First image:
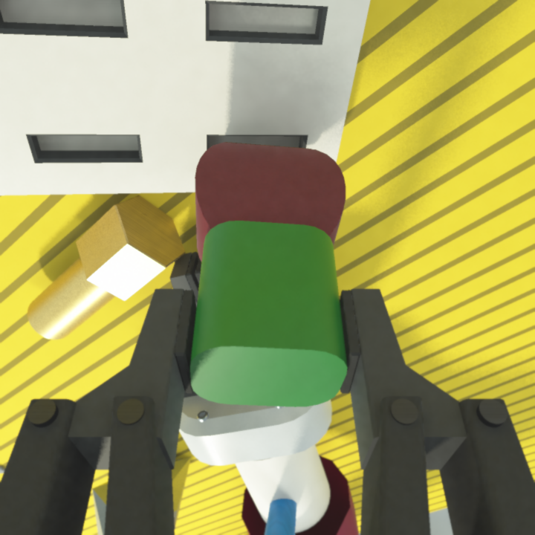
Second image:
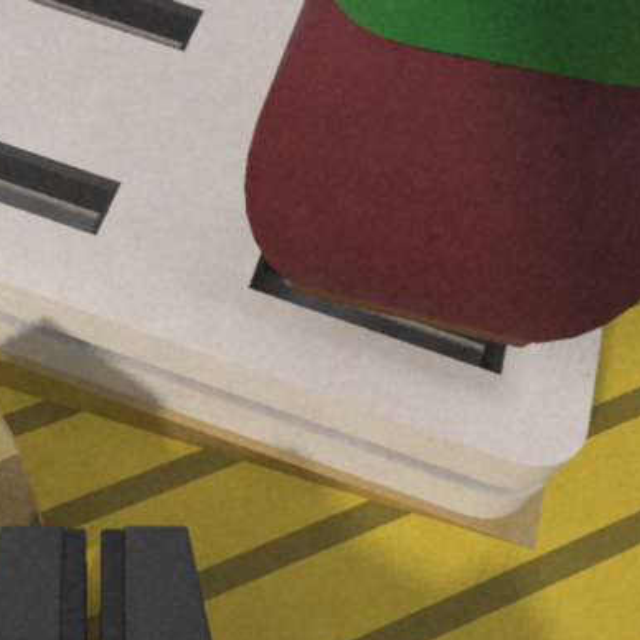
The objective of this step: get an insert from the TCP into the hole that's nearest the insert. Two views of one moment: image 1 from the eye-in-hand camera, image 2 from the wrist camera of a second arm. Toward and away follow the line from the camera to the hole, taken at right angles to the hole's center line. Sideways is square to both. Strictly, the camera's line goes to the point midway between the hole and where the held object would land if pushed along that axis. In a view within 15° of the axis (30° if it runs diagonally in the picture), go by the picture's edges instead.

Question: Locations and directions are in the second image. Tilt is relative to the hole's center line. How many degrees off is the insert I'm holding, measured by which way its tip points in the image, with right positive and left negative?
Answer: 7°
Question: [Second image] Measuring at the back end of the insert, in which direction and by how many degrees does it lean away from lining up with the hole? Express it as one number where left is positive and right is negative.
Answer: +7°
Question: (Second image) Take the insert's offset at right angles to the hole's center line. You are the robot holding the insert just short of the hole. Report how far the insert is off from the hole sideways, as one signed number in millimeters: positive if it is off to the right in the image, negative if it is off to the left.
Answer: +3.1 mm
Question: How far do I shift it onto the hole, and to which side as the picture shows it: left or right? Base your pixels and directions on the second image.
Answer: 3.1 mm to the left
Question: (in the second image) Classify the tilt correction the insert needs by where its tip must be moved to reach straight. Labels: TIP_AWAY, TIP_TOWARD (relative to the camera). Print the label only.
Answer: TIP_TOWARD
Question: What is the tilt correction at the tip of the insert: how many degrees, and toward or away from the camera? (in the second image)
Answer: 5° toward the camera
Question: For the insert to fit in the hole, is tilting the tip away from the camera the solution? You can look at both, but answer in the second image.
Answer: No
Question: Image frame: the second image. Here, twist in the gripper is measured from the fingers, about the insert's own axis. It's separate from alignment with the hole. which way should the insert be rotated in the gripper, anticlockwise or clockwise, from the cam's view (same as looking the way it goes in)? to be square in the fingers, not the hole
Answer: anticlockwise
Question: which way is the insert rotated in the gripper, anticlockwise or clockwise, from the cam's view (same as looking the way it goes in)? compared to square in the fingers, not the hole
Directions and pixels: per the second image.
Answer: clockwise
